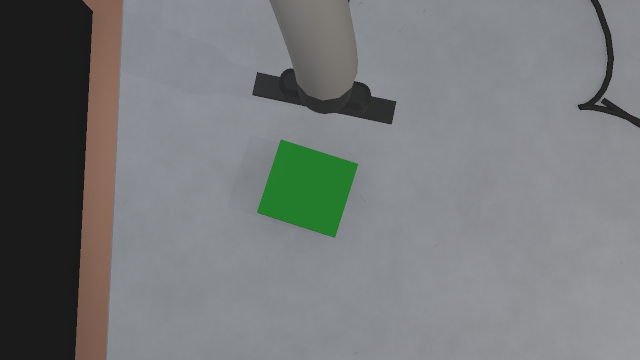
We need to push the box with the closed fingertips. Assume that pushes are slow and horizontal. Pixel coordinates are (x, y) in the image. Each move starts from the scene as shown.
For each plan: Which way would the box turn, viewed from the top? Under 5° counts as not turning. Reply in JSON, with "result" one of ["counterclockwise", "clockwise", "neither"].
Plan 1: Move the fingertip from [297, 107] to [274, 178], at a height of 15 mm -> {"result": "counterclockwise"}
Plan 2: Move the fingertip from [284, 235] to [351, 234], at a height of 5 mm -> {"result": "counterclockwise"}
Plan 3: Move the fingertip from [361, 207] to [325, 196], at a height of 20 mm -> {"result": "neither"}
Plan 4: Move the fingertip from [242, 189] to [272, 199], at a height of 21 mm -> {"result": "counterclockwise"}
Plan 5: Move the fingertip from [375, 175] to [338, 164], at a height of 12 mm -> {"result": "counterclockwise"}
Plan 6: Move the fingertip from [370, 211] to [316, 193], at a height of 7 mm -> {"result": "neither"}
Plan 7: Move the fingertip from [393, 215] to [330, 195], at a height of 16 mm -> {"result": "neither"}
